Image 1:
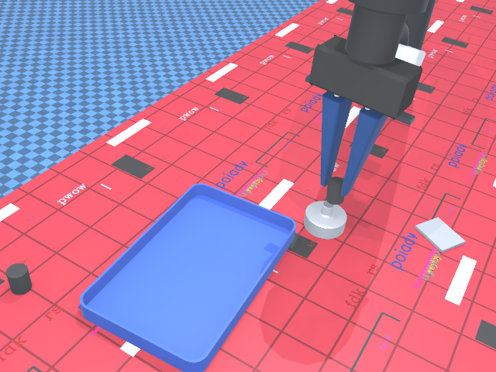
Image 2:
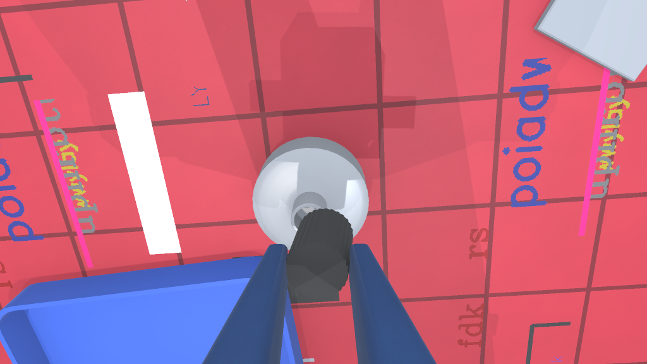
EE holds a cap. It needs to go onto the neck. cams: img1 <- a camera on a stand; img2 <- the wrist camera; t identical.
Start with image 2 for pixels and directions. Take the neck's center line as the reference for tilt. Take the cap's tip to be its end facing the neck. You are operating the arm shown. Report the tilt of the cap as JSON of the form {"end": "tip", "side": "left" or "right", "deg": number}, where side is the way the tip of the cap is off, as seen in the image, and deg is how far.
{"end": "tip", "side": "right", "deg": 6.4}
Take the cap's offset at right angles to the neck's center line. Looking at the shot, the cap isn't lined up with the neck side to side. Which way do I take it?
Left
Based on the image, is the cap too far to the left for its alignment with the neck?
No
